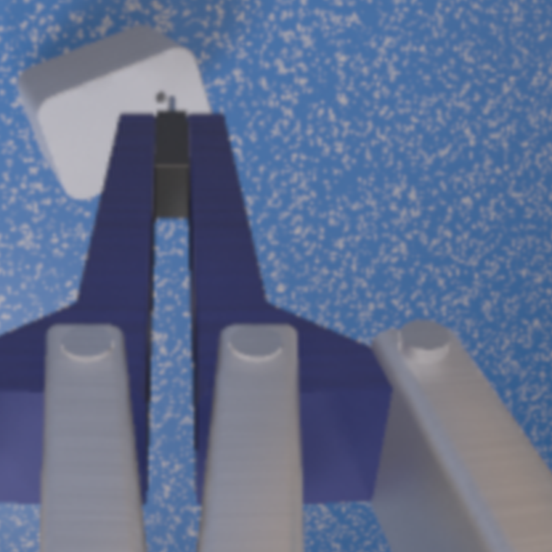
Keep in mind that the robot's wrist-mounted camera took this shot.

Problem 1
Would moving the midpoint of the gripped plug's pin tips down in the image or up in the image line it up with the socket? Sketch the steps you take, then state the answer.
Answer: Tip at (171, 109), socket at (164, 106)
Gap along the axis ≈ 9.2 mm
Pushed straight in, it lands at (153, 95)
Its miss has a component of 12.7 px up in the image
Scale that way ≈ 5.82 px/mm
Offset = 12.7 / 5.82 = 2.2 mm
=> down
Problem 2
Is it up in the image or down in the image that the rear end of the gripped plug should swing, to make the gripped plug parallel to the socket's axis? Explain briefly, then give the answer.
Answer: Tip at (171, 109)
20 mm back along its center line: (171, 168)
If it were straight, that would be at (219, 148)
The difference has a component of 18.0 px down in the image
At about 6.92 px/mm, that's 18.0 / 6.92 = 2.6 mm
Its rear end leans asin(2.6 / 20) = 7° that way, so its tip points up in the image
=> up
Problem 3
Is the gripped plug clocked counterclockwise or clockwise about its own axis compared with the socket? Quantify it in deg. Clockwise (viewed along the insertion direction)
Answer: clockwise, 16°
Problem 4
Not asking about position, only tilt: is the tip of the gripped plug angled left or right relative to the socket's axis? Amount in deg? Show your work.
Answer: Tip at (171, 109)
20 mm back along its center line: (171, 168)
If it were straight, that would be at (219, 148)
The difference has a component of 44.4 px left
At about 6.94 px/mm, that's 44.4 / 6.94 = 6.4 mm
Its rear end leans asin(6.4 / 20) = 19° that way, so its tip points right
=> right, 19°
